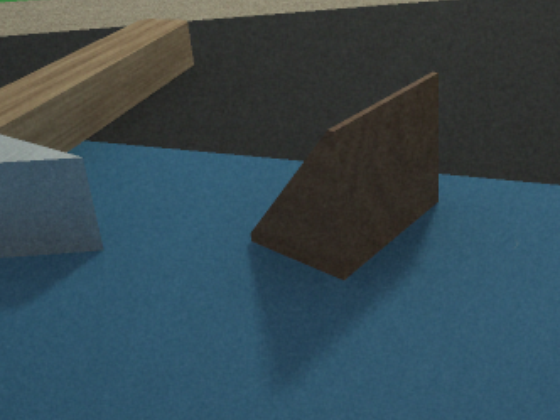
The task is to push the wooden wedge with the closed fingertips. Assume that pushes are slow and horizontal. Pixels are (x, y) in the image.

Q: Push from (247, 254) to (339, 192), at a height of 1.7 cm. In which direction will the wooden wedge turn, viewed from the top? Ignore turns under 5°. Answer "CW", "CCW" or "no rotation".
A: no rotation

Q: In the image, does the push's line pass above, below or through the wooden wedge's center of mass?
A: Through it

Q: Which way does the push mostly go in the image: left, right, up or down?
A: right
